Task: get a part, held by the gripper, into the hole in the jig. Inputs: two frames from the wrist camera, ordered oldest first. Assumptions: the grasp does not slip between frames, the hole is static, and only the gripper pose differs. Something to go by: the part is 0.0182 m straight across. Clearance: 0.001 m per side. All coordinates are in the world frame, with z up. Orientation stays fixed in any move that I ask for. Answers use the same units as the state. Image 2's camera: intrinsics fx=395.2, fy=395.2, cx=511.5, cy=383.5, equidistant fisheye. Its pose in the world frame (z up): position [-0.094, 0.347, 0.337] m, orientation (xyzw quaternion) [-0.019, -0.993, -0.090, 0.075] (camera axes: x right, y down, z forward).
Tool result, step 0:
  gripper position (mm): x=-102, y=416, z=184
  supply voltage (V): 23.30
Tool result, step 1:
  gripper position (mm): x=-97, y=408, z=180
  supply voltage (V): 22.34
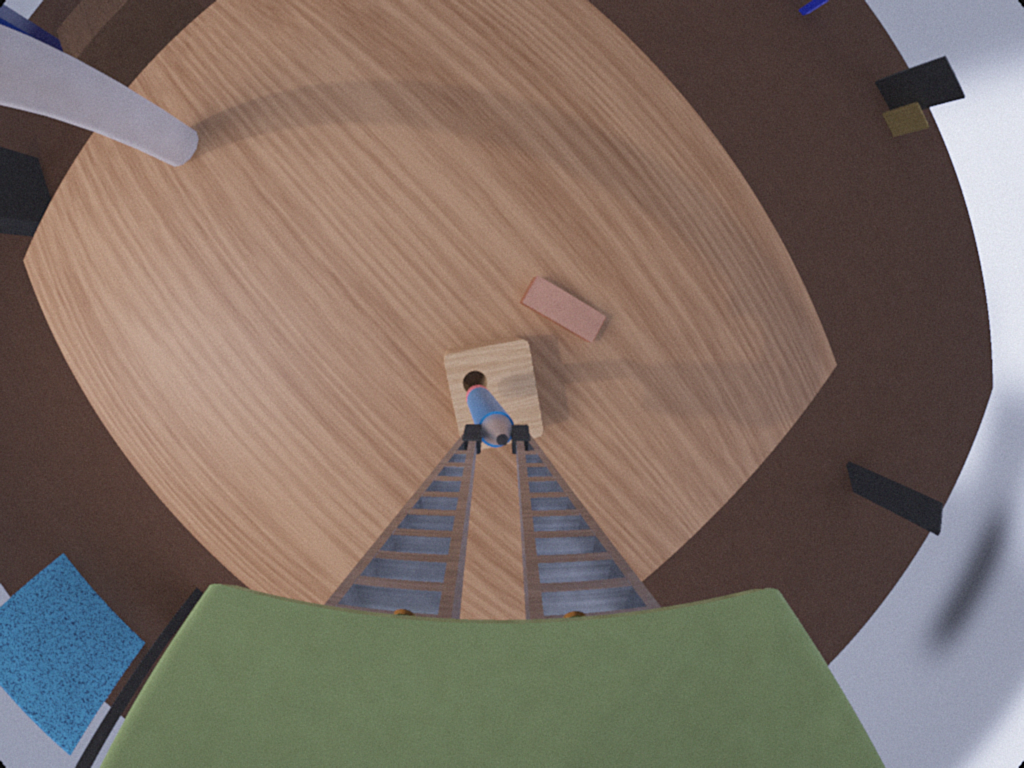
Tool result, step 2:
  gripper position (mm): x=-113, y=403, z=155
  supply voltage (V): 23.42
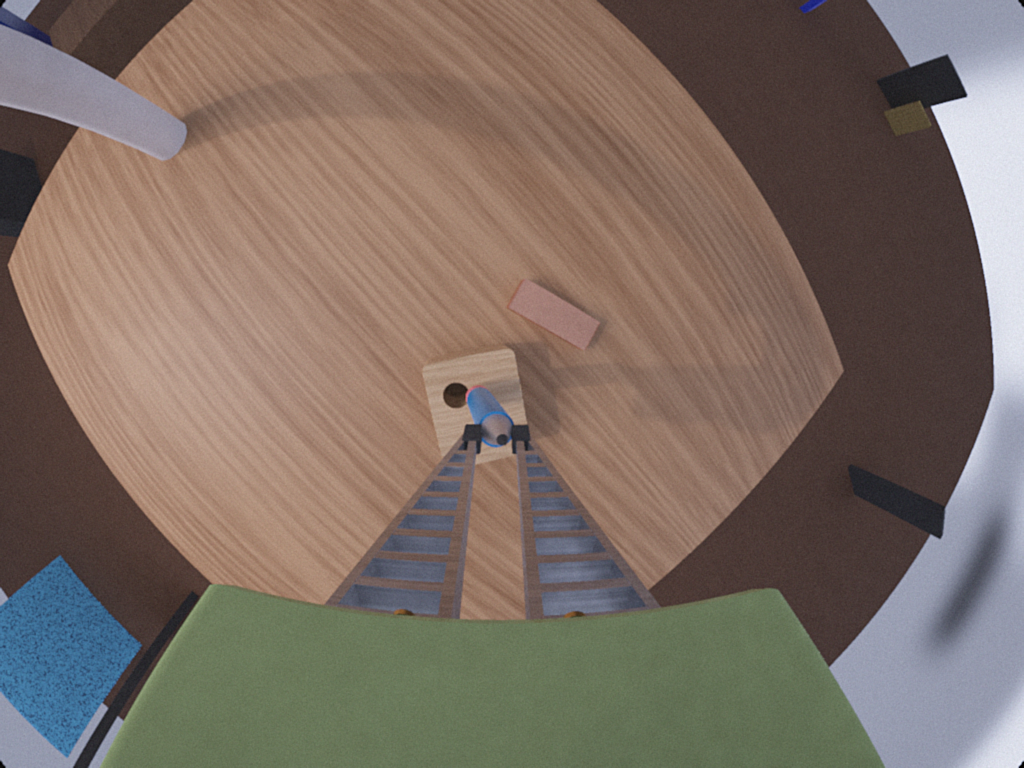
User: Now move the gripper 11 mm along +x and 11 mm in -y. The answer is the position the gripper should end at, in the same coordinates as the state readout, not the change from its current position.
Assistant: x=-102, y=392, z=155

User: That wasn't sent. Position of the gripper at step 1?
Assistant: x=-97, y=408, z=180
